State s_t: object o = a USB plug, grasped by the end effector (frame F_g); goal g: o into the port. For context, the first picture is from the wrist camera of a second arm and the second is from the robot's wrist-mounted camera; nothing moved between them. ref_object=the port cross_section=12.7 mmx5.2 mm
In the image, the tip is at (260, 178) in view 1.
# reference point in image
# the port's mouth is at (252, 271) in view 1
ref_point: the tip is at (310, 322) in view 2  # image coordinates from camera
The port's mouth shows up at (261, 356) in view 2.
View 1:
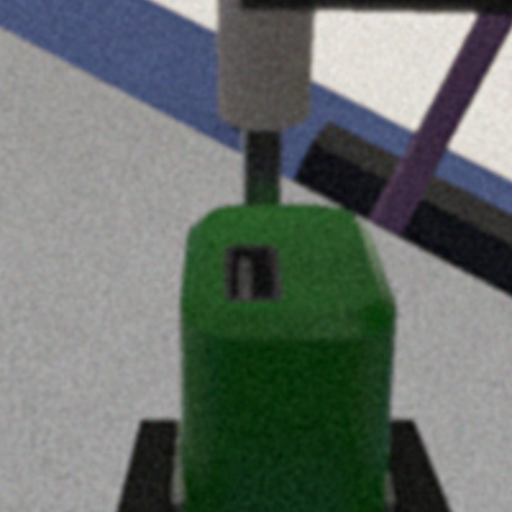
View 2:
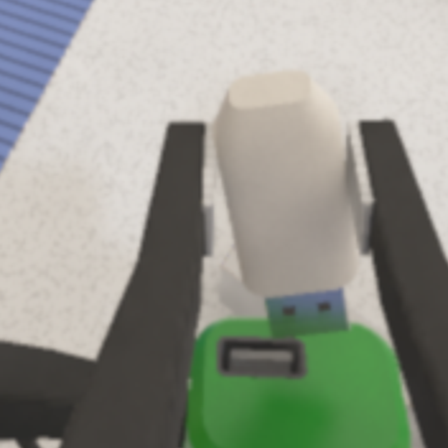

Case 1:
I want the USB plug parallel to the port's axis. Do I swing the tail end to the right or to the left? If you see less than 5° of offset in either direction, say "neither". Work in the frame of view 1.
neither
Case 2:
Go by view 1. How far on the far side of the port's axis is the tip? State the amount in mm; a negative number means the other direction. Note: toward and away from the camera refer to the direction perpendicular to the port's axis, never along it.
6.8
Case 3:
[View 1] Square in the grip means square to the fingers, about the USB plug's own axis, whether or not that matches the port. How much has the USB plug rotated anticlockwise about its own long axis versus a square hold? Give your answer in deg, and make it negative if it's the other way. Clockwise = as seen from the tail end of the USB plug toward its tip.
0
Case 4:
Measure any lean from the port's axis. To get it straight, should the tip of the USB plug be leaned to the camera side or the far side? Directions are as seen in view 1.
Lean it 12° to the camera side.
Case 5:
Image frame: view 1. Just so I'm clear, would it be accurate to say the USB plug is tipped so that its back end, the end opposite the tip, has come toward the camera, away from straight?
Yes
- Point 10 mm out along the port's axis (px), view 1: (253, 194)
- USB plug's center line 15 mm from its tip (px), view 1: (262, 71)
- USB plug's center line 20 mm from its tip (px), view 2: (293, 223)
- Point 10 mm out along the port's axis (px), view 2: (266, 310)
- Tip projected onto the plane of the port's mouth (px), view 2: (304, 364)
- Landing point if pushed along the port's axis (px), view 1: (259, 246)
